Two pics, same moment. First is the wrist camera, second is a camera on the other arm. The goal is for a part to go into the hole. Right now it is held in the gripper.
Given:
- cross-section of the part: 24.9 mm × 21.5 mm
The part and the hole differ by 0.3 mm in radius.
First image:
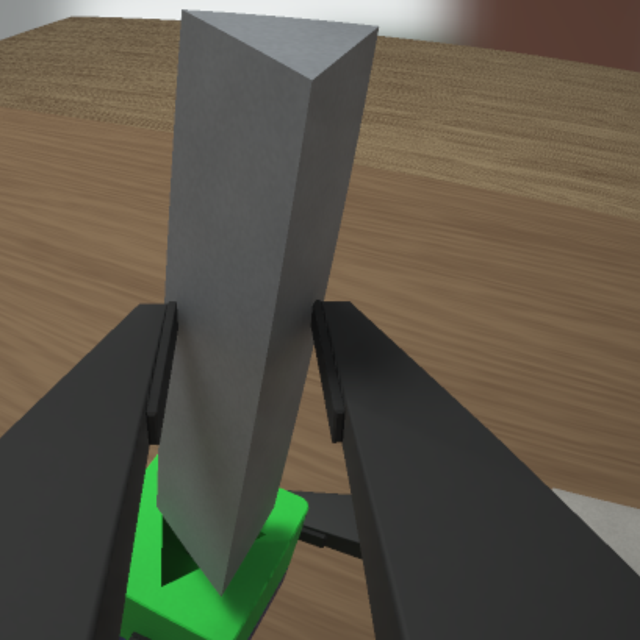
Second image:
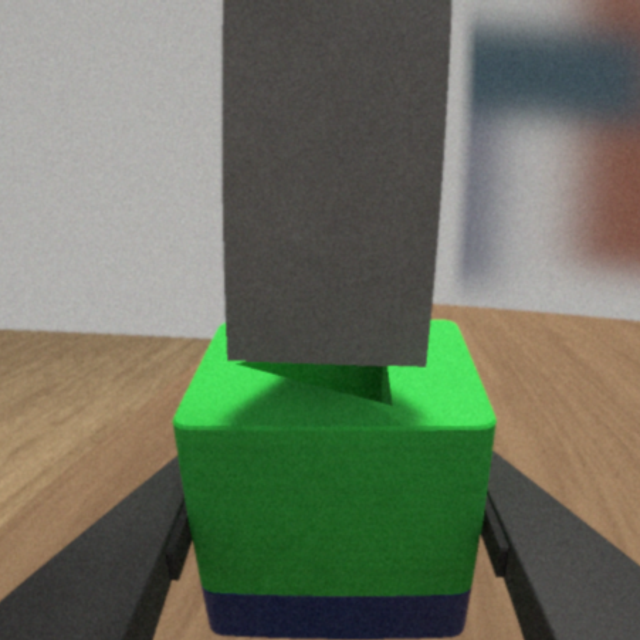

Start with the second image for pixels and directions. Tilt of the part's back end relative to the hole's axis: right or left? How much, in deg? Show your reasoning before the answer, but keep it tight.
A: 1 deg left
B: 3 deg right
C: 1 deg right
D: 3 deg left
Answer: Tip at (327, 342)
30 mm back along its center line: (334, 113)
If it were straight, that would be at (323, 113)
The difference has a component of 11.3 px right
At about 8.32 px/mm, that's 11.3 / 8.32 = 1.4 mm
Its back end leans asin(1.4 / 30) = 3° that way, so its tip points left
Answer: B
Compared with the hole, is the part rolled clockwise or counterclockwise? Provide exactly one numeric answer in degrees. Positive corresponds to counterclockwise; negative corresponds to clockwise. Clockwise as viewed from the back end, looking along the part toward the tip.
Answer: 31
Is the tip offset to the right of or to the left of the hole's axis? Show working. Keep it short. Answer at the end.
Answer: Tip at (327, 342), hole at (335, 363)
Gap along the axis ≈ 5.4 mm
Pushed straight in, it lands at (328, 378)
Its miss has a component of 7.8 px left
Scale that way ≈ 7.09 px/mm
Offset = 7.8 / 7.09 = 1.1 mm
Answer: left
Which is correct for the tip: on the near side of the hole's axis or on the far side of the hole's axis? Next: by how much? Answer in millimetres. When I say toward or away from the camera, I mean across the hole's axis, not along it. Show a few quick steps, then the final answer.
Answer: The second image: tip at (327, 342), hole at (335, 363)
The first image: tip at (217, 536), hole at (196, 534)
Let g be the gap along the axis, d the offset away from the second image's camera, and s the offset to the right in the second image
s ≈ -1.1 mm
In the second image it looks 2.9 mm out along the axis: 0.91 g + 0.42 d = 2.9
In the first image it looks 4.2 mm across the axis (right is positive): -0.92 d + 0.38 s = 4.2
Solving: g = 5.5 mm, d = -5.0 mm
Answer: 5.0 mm to the near side
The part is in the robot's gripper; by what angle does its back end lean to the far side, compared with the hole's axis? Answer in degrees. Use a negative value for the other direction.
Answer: 1
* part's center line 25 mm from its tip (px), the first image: (228, 464)
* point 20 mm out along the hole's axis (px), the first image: (201, 485)
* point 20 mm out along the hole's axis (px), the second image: (333, 227)
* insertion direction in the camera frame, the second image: [0.02, 0.90, 0.44]
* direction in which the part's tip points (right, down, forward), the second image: [-0.03, 0.90, 0.43]
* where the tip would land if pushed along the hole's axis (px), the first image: (215, 547)
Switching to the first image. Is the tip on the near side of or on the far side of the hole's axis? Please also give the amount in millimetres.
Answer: 2.8 mm to the near side
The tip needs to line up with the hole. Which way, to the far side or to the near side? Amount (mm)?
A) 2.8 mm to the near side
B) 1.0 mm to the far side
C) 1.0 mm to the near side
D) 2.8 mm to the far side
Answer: D
